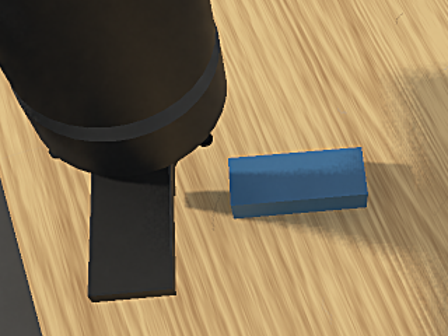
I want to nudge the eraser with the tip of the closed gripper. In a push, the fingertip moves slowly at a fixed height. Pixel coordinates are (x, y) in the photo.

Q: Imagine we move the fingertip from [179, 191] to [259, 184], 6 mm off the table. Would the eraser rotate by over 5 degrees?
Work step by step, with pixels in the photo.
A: In the photo, it goes mostly right.
The center of mass is at [297, 182].
The push's line passes through the center of mass.
Pushing right, through the center of mass, slides it with almost no turn.
Answer: No.
